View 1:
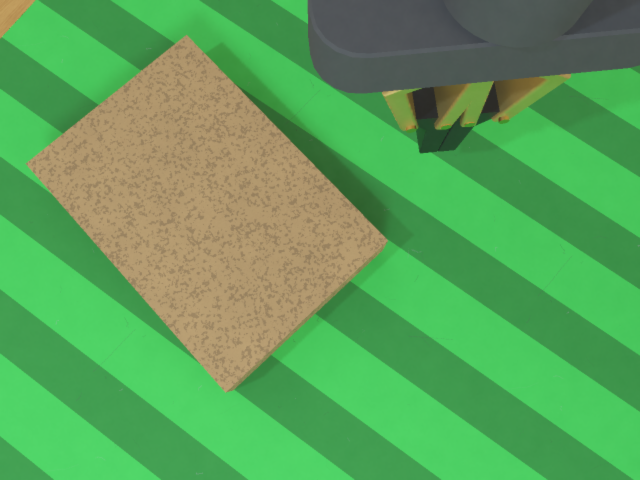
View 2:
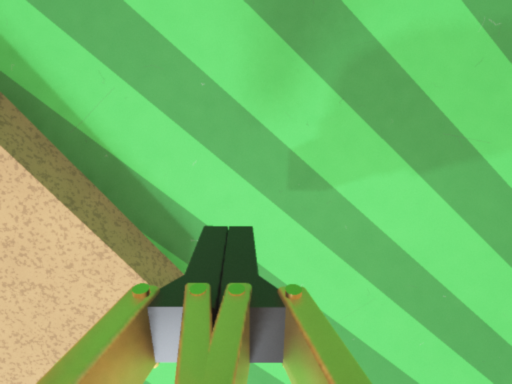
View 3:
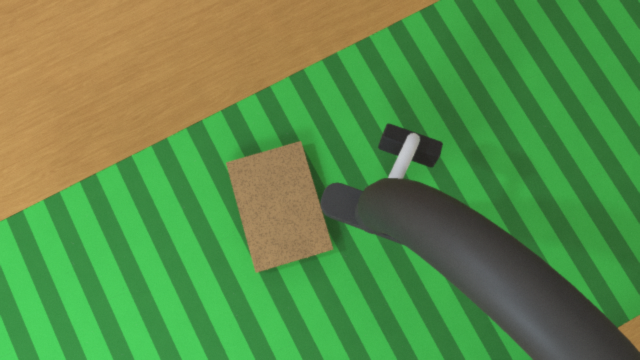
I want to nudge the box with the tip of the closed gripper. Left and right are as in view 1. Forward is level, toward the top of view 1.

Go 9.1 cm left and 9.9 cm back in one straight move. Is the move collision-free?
Yes
